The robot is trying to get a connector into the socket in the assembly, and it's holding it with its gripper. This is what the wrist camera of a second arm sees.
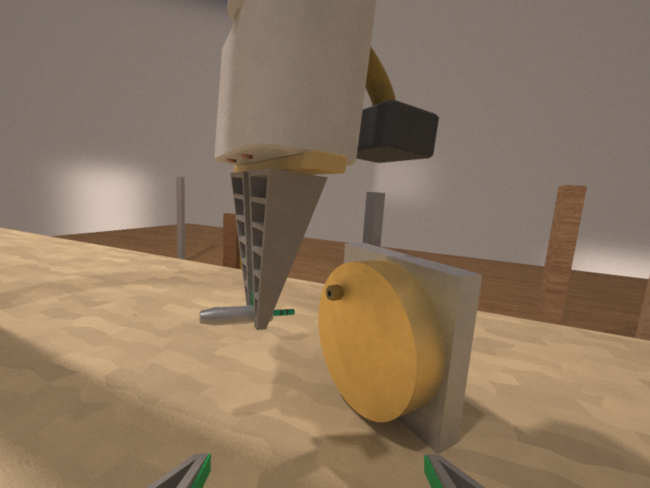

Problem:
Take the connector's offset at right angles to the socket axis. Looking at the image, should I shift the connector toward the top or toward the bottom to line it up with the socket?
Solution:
Shift it toward the top of the image.
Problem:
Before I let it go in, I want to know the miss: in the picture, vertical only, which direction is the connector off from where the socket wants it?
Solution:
Down
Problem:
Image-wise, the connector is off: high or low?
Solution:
Low
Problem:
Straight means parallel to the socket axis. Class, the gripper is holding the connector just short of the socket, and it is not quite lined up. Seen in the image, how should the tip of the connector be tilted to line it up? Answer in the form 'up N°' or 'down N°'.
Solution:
up 5°
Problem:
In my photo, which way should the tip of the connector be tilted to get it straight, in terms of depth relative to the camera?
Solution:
Away from the camera
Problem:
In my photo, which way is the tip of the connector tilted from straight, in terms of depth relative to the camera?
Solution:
Toward the camera
